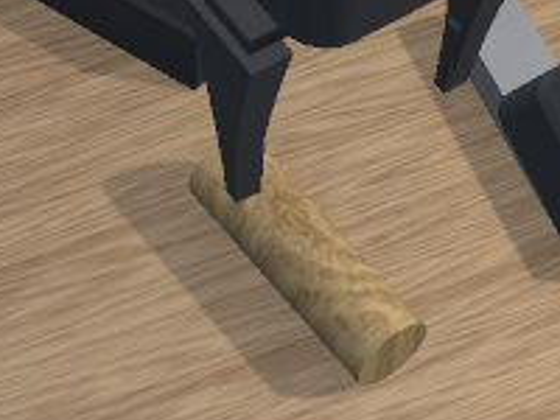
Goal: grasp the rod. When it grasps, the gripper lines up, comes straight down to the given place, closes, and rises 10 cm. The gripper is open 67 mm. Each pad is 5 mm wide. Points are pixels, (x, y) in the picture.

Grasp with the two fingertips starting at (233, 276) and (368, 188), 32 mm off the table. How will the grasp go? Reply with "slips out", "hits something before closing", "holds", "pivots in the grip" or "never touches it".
slips out
